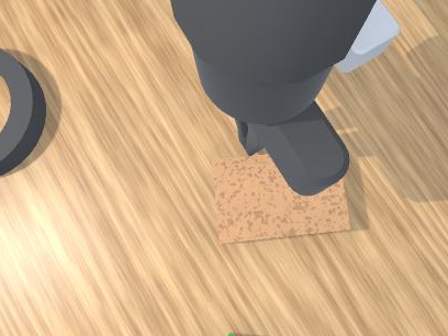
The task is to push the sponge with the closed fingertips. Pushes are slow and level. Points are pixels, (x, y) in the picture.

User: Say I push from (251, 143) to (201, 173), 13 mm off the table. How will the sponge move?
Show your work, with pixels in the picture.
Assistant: In the picture, it goes mostly left.
The center of mass is at (278, 196).
The push's line passes above the center of mass.
Pushing left, above the center of mass, turns it counterclockwise.
Answer: It slides, and turns counterclockwise by about 10° (seen from above).
